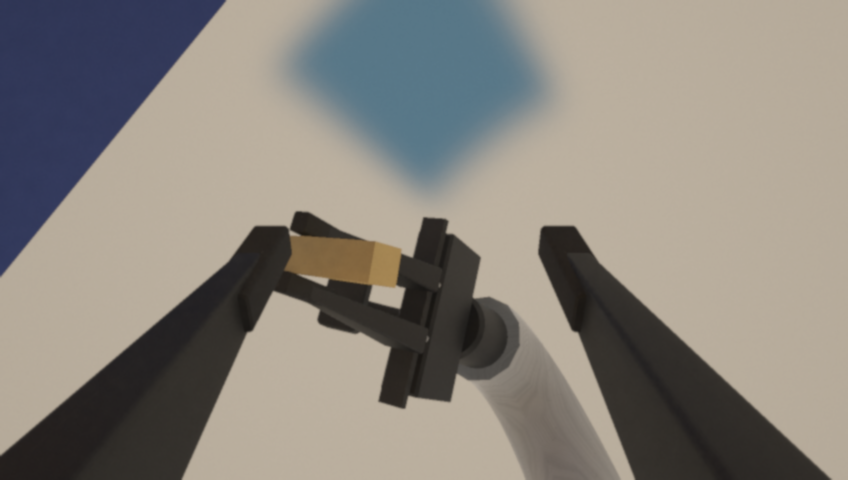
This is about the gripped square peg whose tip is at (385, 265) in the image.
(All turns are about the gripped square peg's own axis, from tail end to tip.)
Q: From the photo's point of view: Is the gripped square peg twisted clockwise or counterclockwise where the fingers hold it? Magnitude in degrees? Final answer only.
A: Counterclockwise, 8 degrees
